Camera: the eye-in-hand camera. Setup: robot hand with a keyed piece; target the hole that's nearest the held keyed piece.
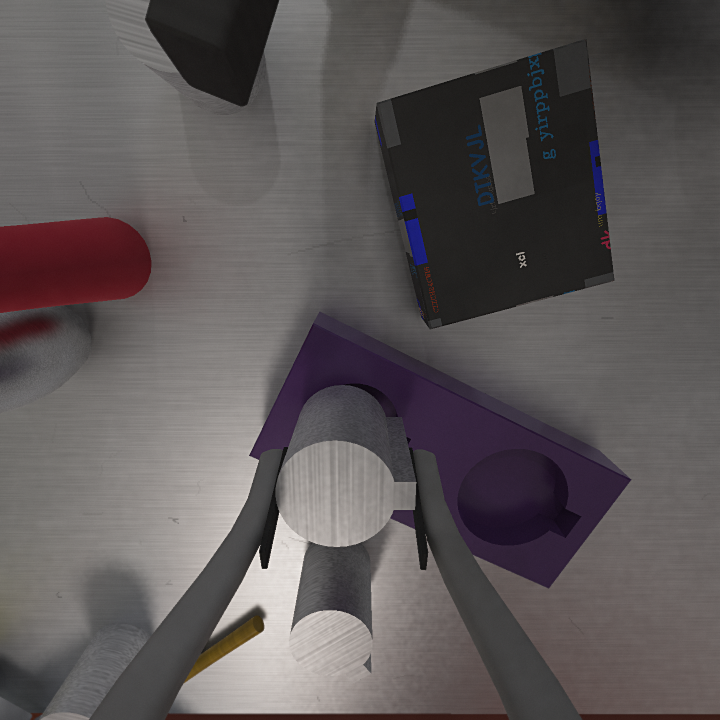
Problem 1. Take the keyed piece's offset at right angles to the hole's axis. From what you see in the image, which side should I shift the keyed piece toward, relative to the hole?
The right
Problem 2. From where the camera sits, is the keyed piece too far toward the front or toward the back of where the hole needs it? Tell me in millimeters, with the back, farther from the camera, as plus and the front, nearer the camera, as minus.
-1.1 mm
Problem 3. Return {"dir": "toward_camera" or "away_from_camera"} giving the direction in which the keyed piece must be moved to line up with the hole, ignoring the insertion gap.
{"dir": "away_from_camera"}
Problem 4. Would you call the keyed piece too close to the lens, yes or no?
Yes
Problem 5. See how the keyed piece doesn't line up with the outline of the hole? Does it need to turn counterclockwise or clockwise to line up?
clockwise
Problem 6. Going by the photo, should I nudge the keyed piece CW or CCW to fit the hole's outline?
Nudge it 27° CW.
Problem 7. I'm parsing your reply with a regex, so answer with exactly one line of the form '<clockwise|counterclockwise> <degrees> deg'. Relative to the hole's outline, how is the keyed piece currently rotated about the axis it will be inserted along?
counterclockwise 27 deg
